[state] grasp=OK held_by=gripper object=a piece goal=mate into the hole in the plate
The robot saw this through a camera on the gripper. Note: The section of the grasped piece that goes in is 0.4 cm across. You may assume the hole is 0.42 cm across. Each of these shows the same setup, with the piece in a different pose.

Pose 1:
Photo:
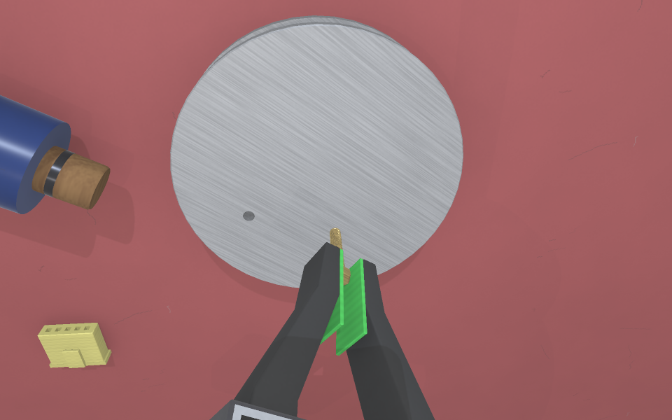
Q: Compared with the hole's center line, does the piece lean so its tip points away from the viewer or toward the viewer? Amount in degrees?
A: 2.5° toward
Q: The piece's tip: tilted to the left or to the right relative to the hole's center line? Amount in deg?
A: 1.5° right
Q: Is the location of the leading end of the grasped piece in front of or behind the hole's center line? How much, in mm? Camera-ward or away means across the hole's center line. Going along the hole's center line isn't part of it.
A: 1.3 mm behind

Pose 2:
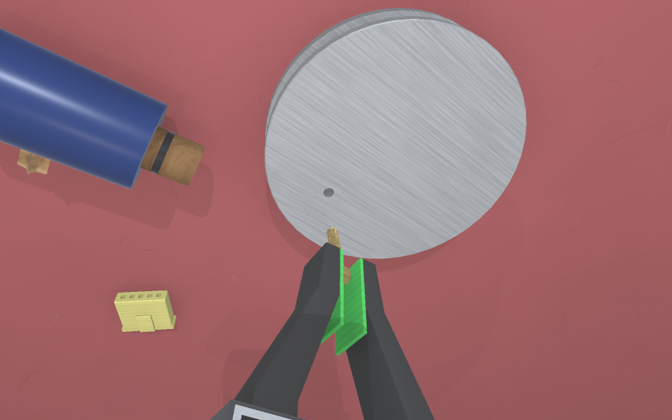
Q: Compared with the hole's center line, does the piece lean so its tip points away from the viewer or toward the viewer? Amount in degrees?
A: 0.0°
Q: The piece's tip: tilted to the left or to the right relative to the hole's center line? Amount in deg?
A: 0.0°
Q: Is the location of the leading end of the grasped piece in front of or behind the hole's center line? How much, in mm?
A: 1.2 mm behind
